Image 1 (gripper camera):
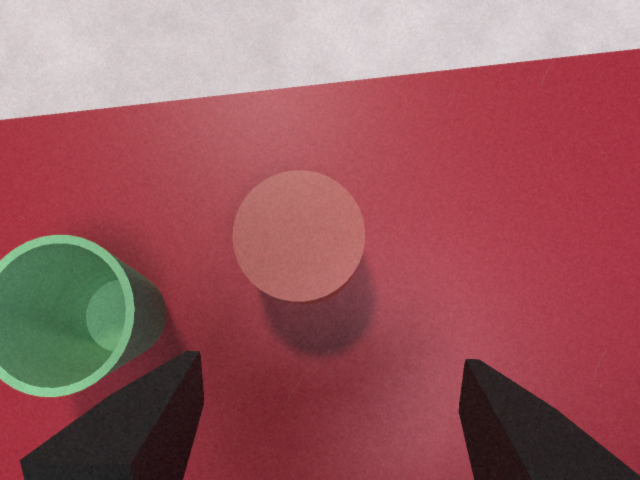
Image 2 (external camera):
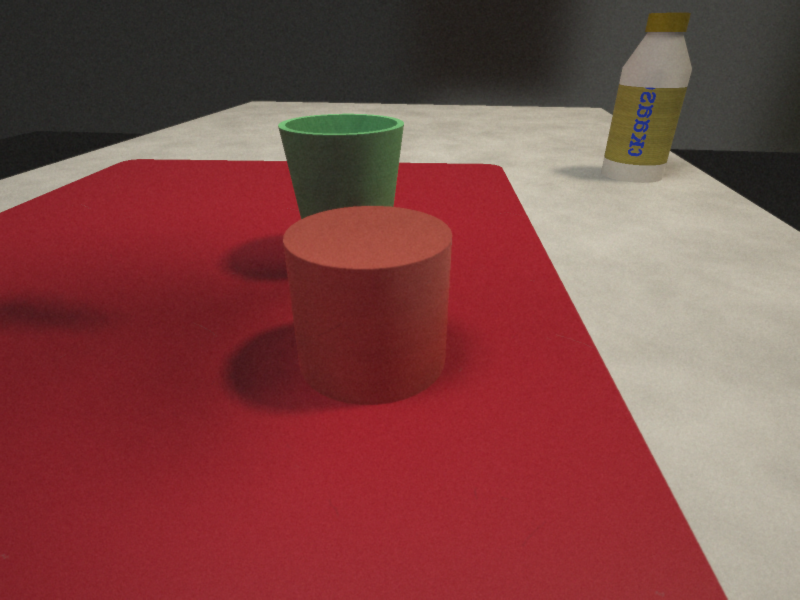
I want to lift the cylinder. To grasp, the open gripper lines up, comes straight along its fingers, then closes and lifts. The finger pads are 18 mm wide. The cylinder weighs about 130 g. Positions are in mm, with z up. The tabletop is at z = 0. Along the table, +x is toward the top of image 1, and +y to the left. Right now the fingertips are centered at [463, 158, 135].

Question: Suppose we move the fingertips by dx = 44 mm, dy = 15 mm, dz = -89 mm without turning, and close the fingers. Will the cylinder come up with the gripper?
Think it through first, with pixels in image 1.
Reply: Open fingertips: [219, 258] and [379, 262]
Their height above the table: 46 mm
Way in: clear.
The fingers overlap it by 14 mm from their tips.
Width at the pads: 58 mm
Once gripped, the pads press on it about 10° from head-on.
Weight: about 130 g
Center of mass: [302, 243]
The pads can hold that.
Answer: Yes

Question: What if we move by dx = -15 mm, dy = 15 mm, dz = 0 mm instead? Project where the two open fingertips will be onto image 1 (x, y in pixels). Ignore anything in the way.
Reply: [146, 429] and [408, 438]

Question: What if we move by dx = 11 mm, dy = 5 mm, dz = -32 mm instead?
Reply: [212, 334] and [424, 340]

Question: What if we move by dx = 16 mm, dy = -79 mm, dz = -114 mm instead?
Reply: [418, 319] and [568, 323]
